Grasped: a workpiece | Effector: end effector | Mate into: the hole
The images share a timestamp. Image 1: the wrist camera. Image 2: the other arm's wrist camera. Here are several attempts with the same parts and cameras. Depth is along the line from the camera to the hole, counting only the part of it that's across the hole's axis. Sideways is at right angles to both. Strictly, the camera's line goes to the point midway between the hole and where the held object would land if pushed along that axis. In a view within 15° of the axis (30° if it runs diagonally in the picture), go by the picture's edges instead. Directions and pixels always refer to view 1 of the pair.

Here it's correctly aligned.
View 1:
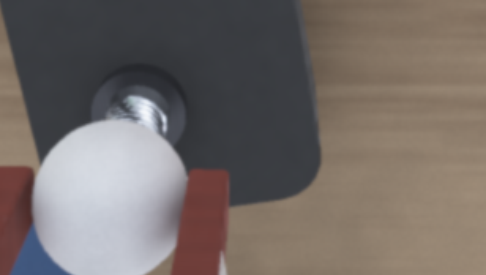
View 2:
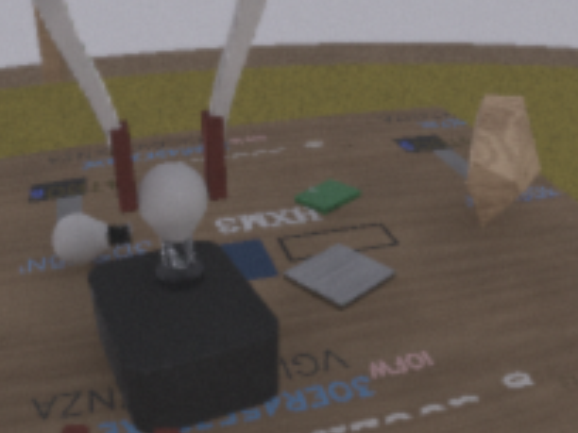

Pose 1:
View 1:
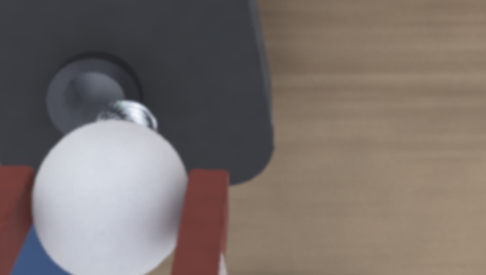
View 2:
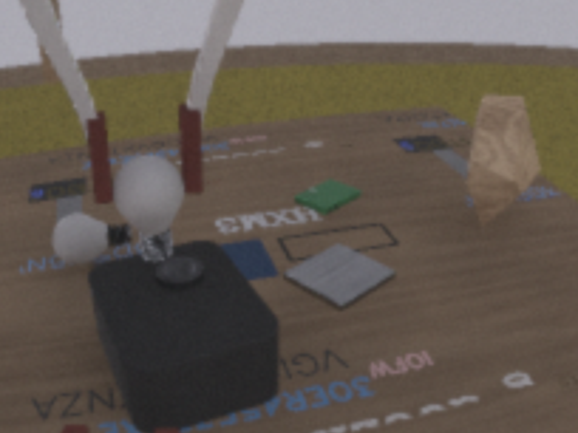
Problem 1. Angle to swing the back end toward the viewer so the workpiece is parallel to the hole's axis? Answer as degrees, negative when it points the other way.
-2

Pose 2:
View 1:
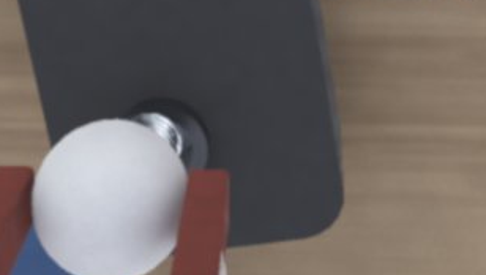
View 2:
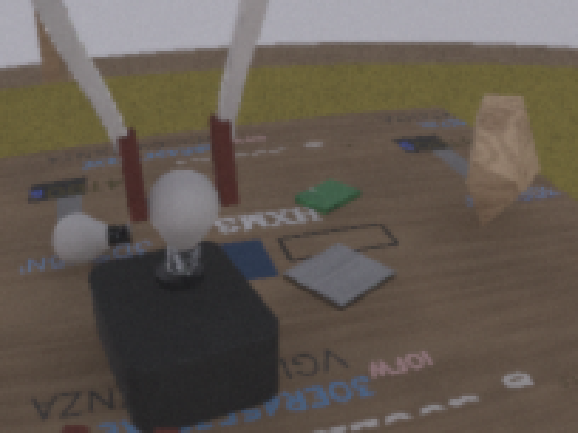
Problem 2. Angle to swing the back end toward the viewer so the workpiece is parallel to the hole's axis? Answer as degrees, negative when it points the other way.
-3
